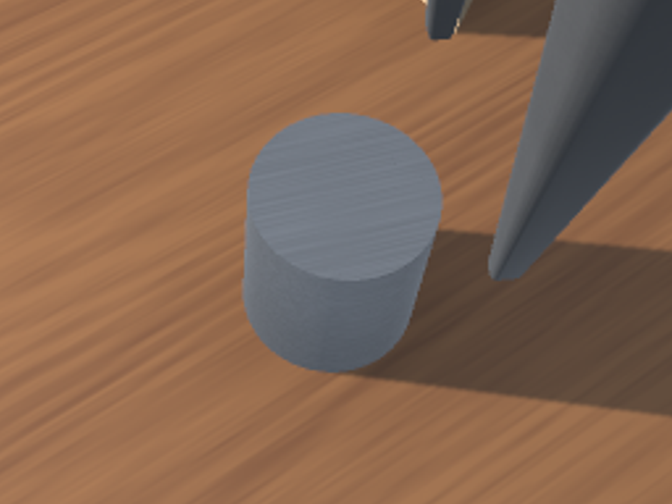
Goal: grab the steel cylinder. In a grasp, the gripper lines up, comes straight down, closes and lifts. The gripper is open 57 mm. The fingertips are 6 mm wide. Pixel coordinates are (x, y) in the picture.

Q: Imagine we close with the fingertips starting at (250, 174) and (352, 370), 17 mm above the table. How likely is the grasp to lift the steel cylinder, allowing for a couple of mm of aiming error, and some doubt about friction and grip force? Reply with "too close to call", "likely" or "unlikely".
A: too close to call
